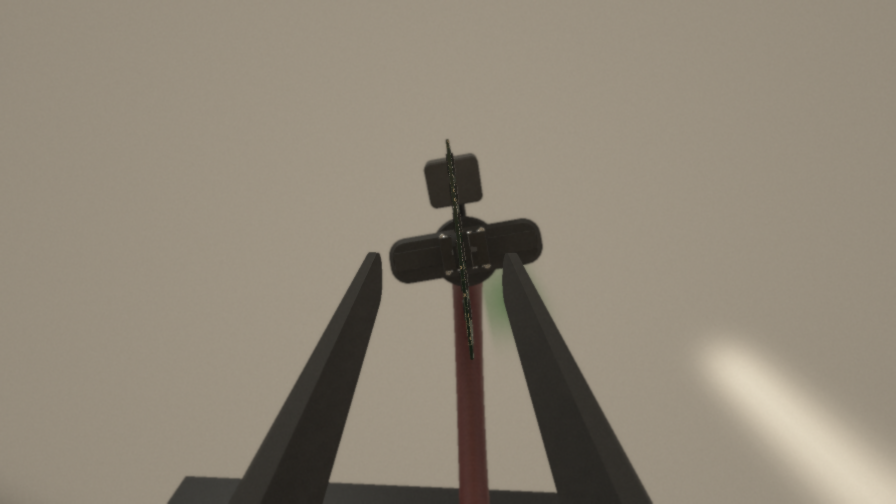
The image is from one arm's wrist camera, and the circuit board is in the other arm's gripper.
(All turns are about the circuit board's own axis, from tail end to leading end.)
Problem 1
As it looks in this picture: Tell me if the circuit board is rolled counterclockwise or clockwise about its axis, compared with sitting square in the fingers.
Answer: clockwise

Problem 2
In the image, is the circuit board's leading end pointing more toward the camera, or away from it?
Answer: toward
